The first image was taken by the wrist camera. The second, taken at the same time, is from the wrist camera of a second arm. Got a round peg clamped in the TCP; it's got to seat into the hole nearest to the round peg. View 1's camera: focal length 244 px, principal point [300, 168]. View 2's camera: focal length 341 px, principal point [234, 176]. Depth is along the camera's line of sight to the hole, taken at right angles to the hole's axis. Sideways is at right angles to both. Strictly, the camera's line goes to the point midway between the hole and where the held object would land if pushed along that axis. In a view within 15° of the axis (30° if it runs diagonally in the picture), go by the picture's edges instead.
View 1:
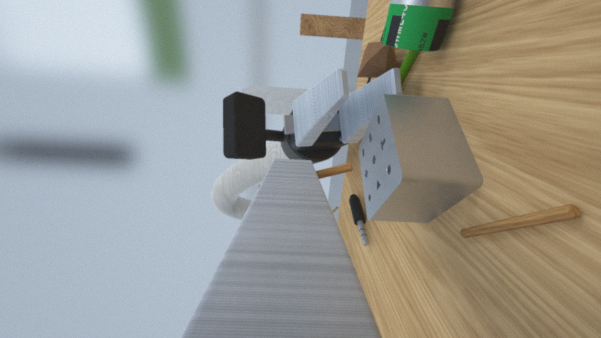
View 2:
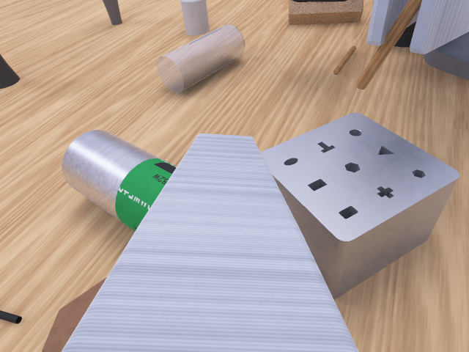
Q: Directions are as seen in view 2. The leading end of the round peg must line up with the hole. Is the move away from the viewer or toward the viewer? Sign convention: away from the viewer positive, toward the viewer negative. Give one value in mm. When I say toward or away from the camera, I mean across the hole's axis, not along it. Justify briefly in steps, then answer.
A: View 2: tip at [359, 87], hole at [355, 132]
View 1: tip at [352, 166], hole at [388, 169]
Let g be the gap along the axis, d the offset away from view 2's camera, and s the offset to the right in view 2
s ≈ -1.6 mm
In view 2 it looks 17.3 mm out along the axis: 0.82 g + 0.57 d = 17.3
In view 1 it looks 16.1 mm out along the axis: 0.93 g - 0.36 d + 0.1 s = 16.1
Solving: g = 18.8 mm, d = 3.3 mm
Answer: -3.3
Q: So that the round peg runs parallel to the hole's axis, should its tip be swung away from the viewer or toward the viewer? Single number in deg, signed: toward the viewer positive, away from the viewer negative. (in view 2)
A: 7
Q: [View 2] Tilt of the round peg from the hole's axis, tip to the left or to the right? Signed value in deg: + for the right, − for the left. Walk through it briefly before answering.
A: Tip at [359, 87]
30 mm back along its center line: [407, 14]
If it were straight, that would be at [375, 3]
The difference has a component of 33.9 px to the right
At about 3.34 px/mm, that's 33.9 / 3.34 = 10.1 mm
Its back end leans asin(10.1 / 30) = 20° that way, so its tip points to the left
Answer: -20
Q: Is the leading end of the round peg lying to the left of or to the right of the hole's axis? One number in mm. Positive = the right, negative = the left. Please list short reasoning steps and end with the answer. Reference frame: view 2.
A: Tip at [359, 87], hole at [355, 132]
Gap along the axis ≈ 18.8 mm
Pushed straight in, it lands at [352, 127]
Its miss has a component of 4.0 px to the left
Scale that way ≈ 2.5 px/mm
Offset = 4.0 / 2.5 = 1.6 mm
Answer: -1.6
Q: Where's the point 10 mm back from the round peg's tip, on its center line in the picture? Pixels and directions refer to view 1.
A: [331, 171]
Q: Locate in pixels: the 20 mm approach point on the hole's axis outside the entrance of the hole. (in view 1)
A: [347, 167]
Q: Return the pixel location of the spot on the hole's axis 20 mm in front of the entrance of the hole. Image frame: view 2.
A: [364, 88]
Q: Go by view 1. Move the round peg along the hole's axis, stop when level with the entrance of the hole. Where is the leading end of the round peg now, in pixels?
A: [391, 168]
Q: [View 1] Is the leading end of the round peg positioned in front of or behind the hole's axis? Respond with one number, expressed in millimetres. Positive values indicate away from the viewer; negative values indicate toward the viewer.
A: -3.6
